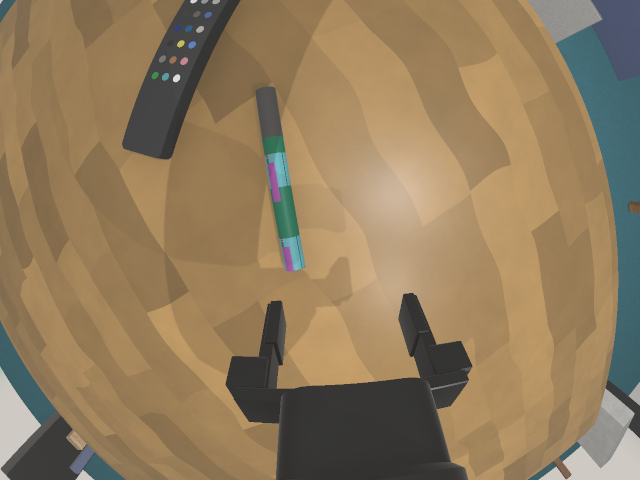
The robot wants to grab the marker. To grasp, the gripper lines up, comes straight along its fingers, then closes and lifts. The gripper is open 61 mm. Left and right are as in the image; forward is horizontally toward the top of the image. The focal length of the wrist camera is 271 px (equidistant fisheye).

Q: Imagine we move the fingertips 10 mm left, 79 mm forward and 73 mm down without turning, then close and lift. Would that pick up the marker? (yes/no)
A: no

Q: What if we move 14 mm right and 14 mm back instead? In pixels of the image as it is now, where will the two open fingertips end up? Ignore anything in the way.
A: [311, 337] and [421, 328]

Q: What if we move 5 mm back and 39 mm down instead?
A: [291, 294] and [383, 289]

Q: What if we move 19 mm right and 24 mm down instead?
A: [320, 296] and [418, 289]

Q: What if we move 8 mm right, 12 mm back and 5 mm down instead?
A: [301, 328] and [409, 321]
